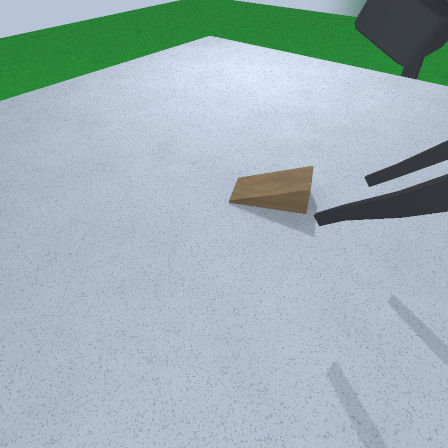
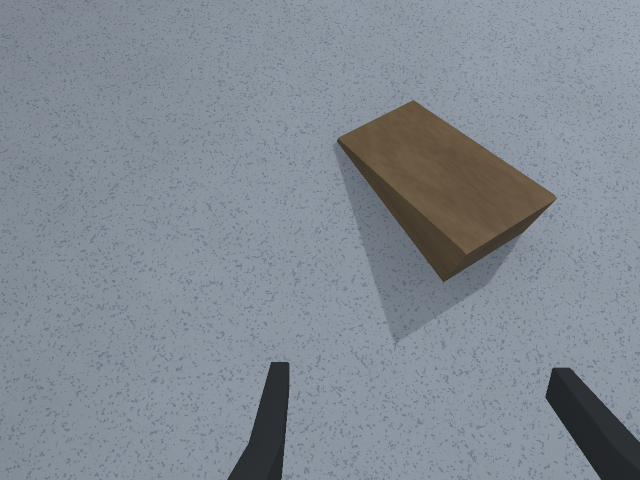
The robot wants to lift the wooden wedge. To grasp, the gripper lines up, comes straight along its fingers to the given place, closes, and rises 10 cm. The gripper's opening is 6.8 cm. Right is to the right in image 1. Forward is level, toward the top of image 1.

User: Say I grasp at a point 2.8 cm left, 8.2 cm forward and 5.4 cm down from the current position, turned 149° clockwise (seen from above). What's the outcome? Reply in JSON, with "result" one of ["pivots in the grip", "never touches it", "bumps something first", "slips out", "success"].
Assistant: {"result": "success"}
